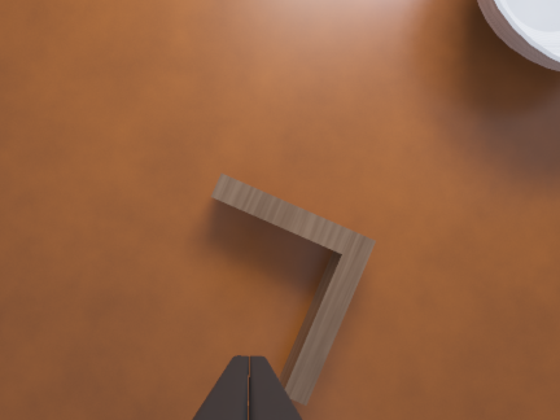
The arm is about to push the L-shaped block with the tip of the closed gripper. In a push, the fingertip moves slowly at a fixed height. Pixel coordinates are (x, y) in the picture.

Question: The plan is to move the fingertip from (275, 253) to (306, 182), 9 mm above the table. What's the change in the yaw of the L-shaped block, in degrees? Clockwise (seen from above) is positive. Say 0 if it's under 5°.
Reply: 13

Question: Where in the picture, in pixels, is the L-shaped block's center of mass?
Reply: (305, 267)

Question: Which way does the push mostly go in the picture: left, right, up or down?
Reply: up
